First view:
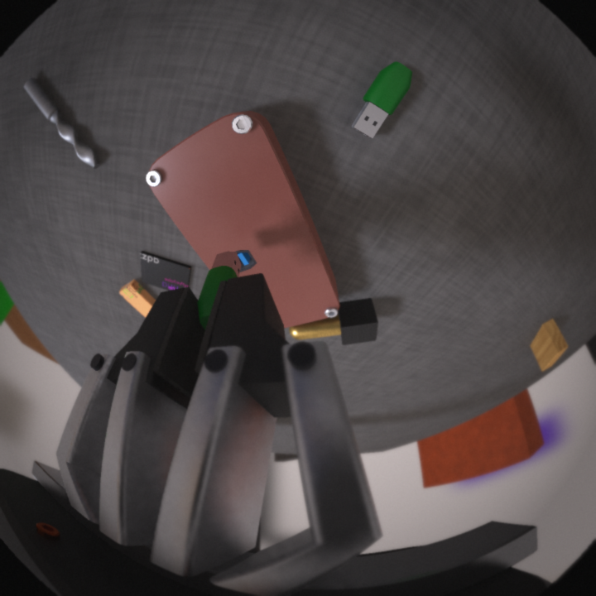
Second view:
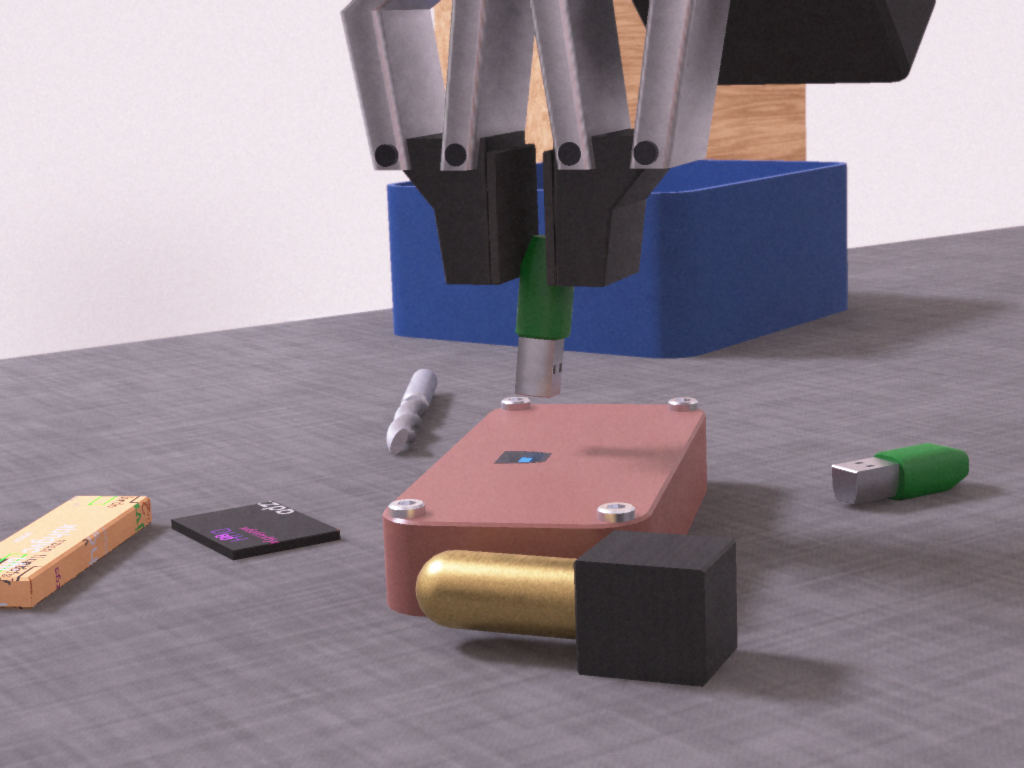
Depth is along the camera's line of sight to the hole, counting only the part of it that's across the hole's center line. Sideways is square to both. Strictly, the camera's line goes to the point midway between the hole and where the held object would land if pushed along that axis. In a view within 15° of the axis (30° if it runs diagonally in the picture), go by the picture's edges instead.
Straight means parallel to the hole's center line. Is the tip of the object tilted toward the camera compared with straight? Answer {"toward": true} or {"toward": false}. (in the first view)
{"toward": false}
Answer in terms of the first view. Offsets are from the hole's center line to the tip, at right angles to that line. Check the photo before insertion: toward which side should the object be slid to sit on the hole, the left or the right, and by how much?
The right, 5.0 mm
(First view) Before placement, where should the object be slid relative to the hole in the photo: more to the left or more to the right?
It should be slid more to the right.
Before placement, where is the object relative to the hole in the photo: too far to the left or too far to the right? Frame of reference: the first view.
It's too far to the left.
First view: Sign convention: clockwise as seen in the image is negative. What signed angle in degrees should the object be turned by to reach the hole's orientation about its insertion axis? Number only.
9.8
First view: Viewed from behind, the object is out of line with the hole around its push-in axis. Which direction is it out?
Clockwise
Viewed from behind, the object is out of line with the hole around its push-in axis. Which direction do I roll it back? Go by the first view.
Counterclockwise
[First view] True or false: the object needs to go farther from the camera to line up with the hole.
True
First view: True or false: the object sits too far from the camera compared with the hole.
False
